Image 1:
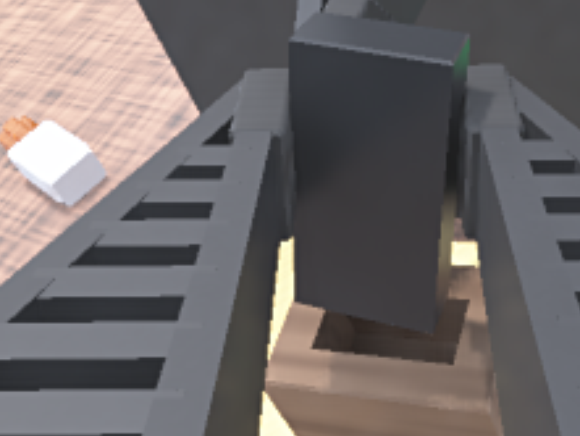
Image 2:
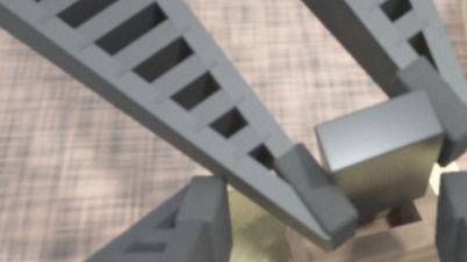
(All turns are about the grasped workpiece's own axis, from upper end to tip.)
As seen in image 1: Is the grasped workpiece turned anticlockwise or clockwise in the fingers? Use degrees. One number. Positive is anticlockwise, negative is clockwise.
-18

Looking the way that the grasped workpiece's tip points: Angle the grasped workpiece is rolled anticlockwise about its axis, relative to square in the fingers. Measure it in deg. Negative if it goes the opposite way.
-18

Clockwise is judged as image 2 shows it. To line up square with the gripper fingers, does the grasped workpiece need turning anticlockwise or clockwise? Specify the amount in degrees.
anticlockwise, 18°
